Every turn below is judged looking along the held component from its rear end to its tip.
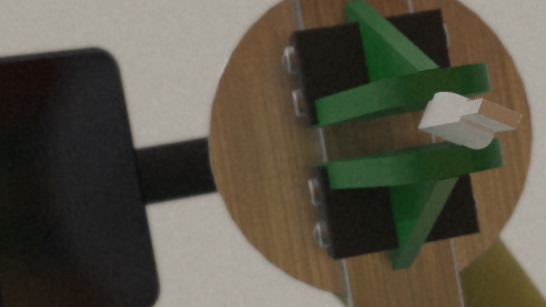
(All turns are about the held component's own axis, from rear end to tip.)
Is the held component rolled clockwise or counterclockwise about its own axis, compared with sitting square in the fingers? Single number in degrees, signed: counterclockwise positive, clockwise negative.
31.7
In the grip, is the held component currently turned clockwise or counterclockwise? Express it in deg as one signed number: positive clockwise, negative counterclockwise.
-31.7
